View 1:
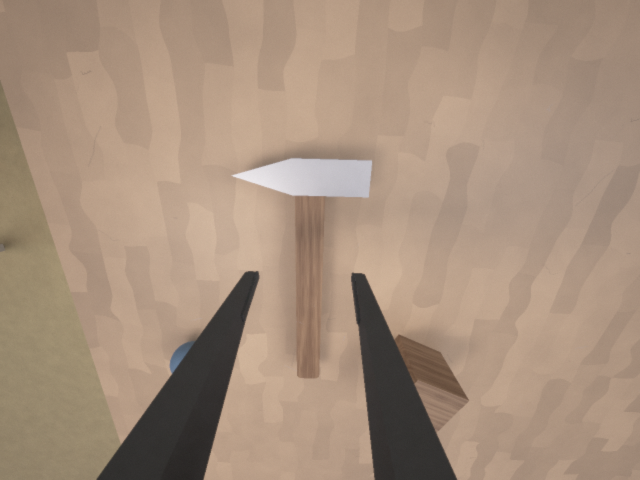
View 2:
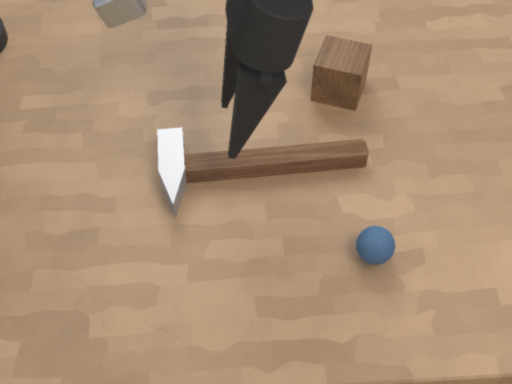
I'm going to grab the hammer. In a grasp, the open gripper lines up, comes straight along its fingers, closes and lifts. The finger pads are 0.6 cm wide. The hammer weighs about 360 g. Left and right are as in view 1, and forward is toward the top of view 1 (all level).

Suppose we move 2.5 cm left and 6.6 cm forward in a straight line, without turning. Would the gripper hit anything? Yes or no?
No
